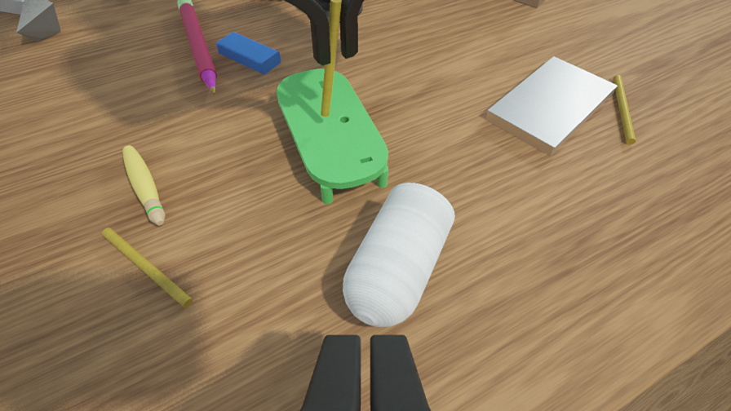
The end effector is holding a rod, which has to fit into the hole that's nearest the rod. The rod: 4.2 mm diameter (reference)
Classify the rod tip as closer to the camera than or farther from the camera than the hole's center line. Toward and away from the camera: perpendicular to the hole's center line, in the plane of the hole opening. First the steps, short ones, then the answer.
Tip at [325, 114], hole at [344, 118]
Gap along the axis ≈ 6.6 mm
Pushed straight in, it lands at [325, 125]
Its miss has a component of 5.2 px closer to the camera
Scale that way ≈ 1.41 px/mm
Offset = 5.2 / 1.41 = 3.7 mm
Final answer: closer
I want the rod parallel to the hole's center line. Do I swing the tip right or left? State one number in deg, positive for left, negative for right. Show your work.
Tip at [325, 114]
50 mm back along its center line: [335, 8]
If it were straight, that would be at [316, 10]
The difference has a component of 18.8 px right
At about 2.66 px/mm, that's 18.8 / 2.66 = 7.1 mm
Its rear end leans asin(7.1 / 50) = 8° that way, so its tip points left
Final answer: -8
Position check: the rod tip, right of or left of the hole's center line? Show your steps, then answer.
Tip at [325, 114], hole at [344, 118]
Gap along the axis ≈ 6.6 mm
Pushed straight in, it lands at [325, 125]
Its miss has a component of 18.6 px left
Scale that way ≈ 2.1 px/mm
Offset = 18.6 / 2.1 = 8.9 mm
Final answer: left
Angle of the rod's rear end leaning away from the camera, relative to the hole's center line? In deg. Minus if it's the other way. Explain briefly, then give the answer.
If it were straight, the rod would be seen about 50° from end-on
It's seen about 53° from end-on
Its rear end leans 53 - 50 = 3° farther from the camera, so its tip points closer to the camera
Final answer: 3
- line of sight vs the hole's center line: 49°
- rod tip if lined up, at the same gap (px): [343, 108]
